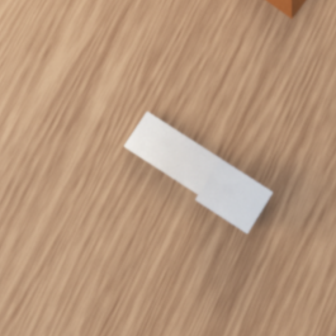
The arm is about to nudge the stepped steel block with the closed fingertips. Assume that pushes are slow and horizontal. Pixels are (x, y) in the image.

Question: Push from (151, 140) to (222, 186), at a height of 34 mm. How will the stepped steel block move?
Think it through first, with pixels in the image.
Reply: In the image, it goes mostly right.
The center of mass is at (216, 181).
The push's line passes through the center of mass.
Pushing right, through the center of mass, slides it with almost no turn.
Answer: It slides along with almost no turn.
